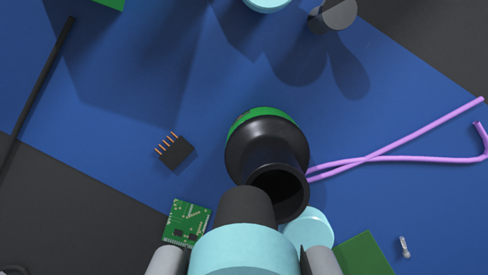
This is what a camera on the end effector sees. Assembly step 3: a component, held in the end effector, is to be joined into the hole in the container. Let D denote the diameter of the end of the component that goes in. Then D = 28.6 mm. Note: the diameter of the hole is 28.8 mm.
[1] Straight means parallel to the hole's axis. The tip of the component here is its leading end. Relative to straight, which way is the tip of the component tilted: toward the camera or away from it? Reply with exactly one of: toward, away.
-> toward
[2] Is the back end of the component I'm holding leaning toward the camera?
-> No.
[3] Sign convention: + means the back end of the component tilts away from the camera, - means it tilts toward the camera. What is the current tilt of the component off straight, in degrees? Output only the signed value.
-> +12.4
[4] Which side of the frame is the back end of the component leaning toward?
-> Left
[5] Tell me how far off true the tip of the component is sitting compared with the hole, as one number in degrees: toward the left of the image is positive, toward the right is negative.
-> -2.4°
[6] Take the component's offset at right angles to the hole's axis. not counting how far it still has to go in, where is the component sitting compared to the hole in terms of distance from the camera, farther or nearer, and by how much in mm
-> nearer, 3.7 mm
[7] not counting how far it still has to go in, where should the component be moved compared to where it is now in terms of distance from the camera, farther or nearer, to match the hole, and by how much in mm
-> farther, 3.7 mm
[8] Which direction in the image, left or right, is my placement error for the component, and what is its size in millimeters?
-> Left, 15.6 mm
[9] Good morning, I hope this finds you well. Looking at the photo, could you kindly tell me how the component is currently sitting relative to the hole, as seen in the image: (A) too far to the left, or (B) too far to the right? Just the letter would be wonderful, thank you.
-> A
